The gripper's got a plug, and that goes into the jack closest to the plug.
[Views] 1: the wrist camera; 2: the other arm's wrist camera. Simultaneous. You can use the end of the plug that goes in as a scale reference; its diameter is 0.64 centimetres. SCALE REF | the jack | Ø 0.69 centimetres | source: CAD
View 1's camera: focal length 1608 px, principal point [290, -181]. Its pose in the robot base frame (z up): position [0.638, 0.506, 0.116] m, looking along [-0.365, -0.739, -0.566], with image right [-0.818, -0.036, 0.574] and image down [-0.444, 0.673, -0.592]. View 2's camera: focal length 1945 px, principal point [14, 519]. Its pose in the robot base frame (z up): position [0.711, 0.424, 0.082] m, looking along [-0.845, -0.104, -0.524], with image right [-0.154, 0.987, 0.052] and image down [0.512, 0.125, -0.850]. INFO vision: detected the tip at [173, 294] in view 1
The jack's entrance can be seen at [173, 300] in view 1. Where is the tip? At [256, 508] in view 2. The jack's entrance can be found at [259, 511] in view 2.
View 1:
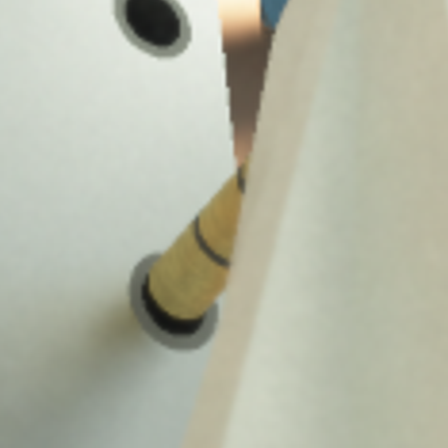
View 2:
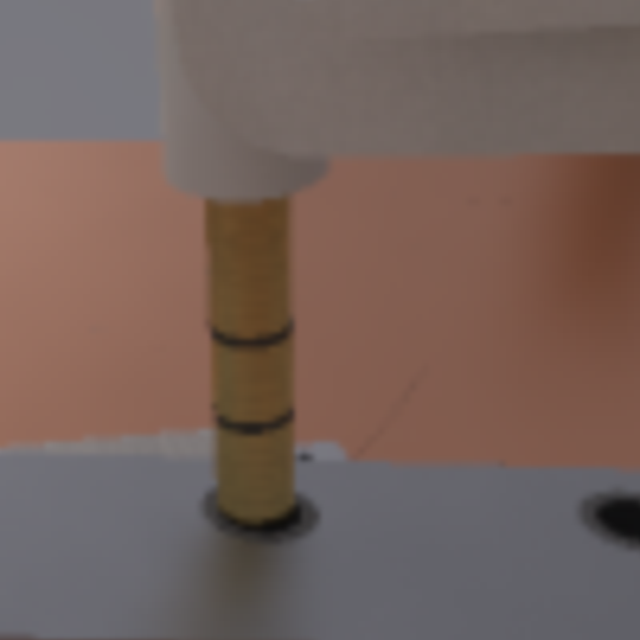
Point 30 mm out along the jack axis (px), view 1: [370, 146]
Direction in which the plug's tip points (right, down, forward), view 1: [-0.53, 0.70, 0.48]
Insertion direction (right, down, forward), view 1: [-0.57, 0.59, 0.57]
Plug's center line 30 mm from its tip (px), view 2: [246, 166]
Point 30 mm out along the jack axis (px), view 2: [307, 165]
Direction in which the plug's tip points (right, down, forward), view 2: [0.09, 0.83, 0.55]
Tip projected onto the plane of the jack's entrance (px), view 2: [255, 512]
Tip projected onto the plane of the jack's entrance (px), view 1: [171, 296]
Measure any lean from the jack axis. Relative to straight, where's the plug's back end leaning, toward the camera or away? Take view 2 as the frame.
It's leaning toward the camera.
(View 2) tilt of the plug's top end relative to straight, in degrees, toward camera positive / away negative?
+3°
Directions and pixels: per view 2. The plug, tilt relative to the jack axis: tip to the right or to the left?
Right
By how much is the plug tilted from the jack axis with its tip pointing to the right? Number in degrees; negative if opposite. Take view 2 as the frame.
8
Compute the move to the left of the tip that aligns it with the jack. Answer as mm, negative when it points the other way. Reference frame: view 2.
-0.3
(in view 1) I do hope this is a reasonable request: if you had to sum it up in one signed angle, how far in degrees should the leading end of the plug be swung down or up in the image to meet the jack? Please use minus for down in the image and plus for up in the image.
+7°
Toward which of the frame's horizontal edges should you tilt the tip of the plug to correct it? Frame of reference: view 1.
Toward the top edge
